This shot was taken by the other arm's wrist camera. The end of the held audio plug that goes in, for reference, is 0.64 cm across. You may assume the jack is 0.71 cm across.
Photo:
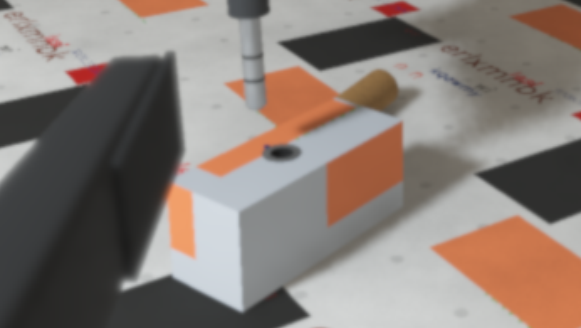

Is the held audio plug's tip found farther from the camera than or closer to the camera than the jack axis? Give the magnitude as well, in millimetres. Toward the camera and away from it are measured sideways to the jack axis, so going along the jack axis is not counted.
3.4 mm farther
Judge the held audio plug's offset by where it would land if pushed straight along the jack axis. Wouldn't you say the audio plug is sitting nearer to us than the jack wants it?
No
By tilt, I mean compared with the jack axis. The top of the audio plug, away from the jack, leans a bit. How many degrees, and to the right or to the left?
2° to the left
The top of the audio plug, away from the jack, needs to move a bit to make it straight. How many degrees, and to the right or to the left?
2° to the right
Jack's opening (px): [281, 152]
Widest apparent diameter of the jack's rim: 24 px
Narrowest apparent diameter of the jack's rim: 11 px
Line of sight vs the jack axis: 63°
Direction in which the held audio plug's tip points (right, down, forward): [0.02, 0.96, 0.28]
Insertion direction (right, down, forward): [-0.02, 0.96, 0.29]
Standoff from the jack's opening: 14.0 mm
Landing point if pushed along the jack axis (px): [258, 149]
